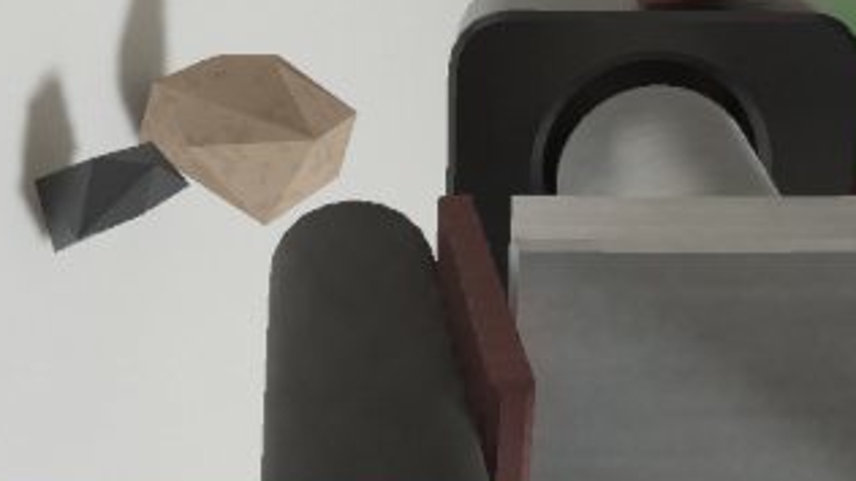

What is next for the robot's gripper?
It's lined up and straight, so guide it straight in.

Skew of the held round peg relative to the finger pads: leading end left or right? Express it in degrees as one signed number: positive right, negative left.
+10
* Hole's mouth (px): (651, 170)
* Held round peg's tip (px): (655, 183)
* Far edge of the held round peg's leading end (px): (682, 271)
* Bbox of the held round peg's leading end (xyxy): [557, 86, 753, 276]

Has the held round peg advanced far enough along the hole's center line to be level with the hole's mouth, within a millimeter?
No
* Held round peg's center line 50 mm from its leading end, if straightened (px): (724, 417)
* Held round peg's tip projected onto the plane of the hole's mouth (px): (651, 168)
